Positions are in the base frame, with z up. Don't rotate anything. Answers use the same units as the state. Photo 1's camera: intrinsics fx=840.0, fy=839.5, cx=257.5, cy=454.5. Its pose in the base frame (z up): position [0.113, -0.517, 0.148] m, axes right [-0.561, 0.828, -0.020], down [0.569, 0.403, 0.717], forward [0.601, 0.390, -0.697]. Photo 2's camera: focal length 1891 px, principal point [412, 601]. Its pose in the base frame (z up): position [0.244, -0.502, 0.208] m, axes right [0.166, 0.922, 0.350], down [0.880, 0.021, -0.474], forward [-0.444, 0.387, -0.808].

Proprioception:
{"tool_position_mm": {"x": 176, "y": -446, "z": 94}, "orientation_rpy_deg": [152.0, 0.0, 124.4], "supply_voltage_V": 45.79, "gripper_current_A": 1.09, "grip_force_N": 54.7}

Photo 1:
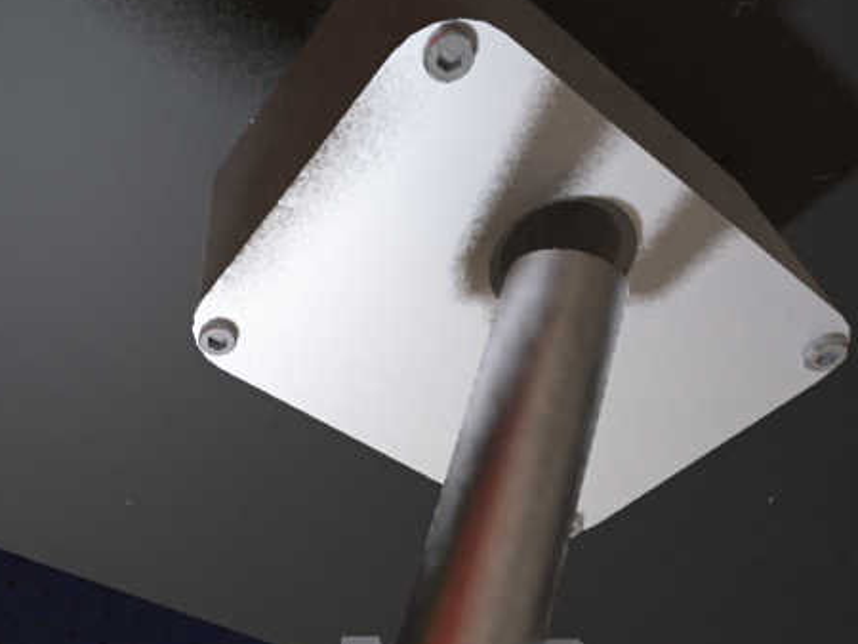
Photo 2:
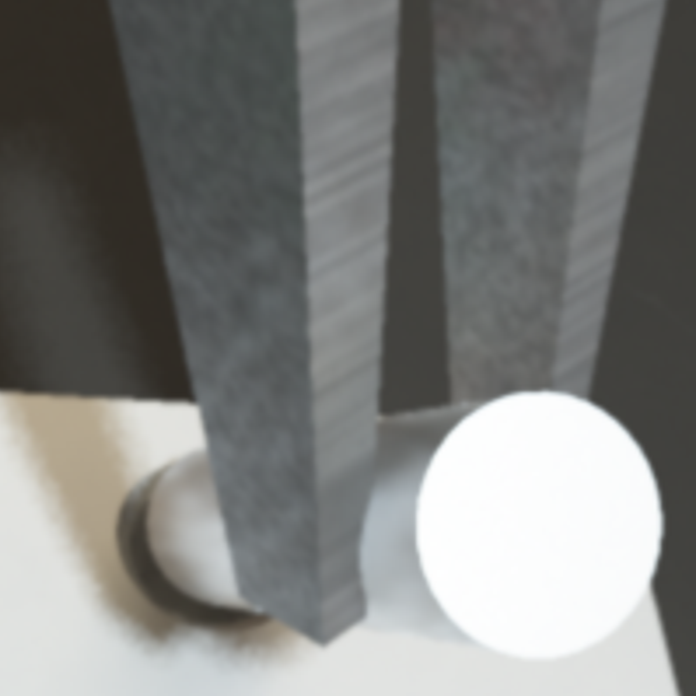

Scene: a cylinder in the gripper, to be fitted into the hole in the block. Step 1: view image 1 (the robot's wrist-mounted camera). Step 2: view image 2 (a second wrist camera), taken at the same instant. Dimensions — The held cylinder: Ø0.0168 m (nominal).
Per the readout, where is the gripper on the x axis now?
176
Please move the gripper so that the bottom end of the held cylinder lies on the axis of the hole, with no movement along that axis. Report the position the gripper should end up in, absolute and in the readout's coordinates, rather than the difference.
{"x": 175, "y": -446, "z": 94}
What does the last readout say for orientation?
[152.0, 0.0, 124.4]
